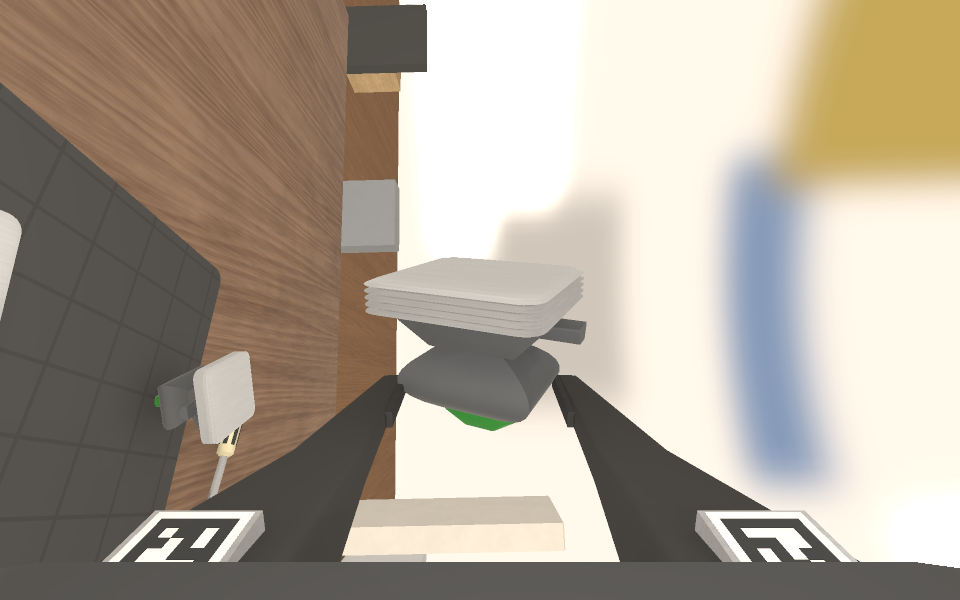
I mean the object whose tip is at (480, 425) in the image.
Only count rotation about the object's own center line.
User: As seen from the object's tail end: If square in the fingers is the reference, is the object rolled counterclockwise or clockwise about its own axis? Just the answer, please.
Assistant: clockwise
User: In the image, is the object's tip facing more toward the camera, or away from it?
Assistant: away
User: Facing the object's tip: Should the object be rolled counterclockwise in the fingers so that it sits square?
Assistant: no
